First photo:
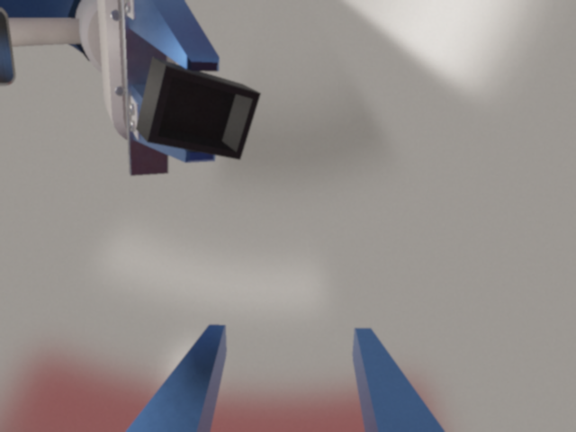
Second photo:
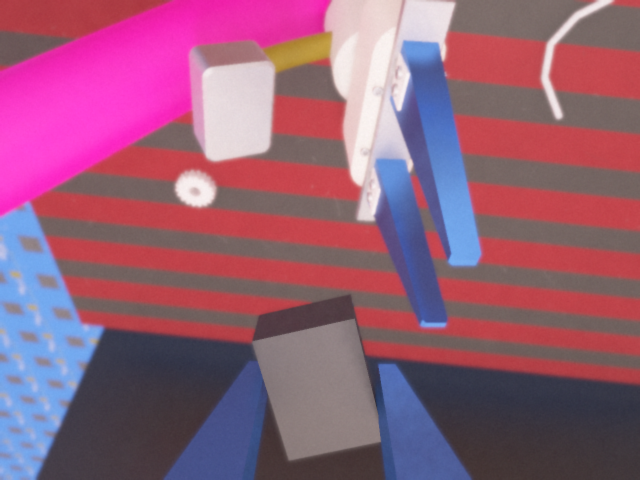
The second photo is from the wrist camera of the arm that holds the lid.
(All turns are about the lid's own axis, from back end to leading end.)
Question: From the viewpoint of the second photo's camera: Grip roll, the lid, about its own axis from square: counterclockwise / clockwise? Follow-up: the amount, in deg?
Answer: 15° counterclockwise
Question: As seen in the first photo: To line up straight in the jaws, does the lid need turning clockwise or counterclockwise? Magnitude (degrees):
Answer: 15° counterclockwise
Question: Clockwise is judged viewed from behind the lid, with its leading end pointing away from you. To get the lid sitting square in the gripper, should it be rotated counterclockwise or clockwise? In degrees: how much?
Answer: 15° clockwise
